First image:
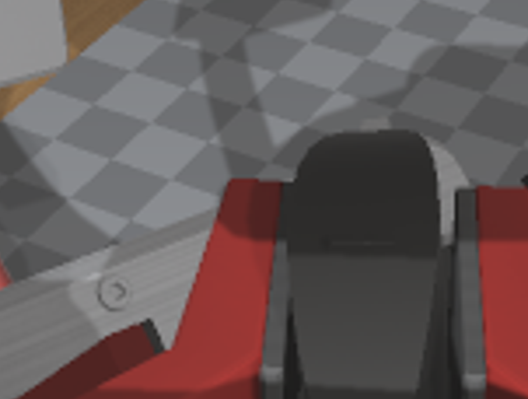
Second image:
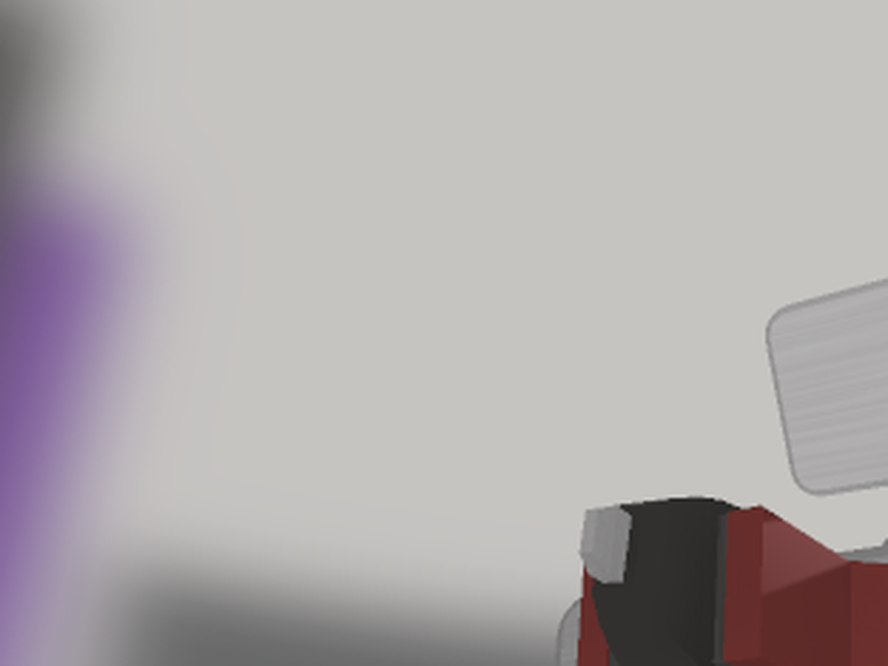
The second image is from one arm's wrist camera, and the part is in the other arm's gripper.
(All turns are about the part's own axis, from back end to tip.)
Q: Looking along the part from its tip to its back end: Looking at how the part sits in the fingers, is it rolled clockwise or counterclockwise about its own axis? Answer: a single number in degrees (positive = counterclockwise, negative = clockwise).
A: -5

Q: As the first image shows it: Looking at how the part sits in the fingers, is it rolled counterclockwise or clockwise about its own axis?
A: counterclockwise

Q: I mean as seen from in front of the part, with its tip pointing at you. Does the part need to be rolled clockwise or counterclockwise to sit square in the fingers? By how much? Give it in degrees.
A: counterclockwise, 5 deg
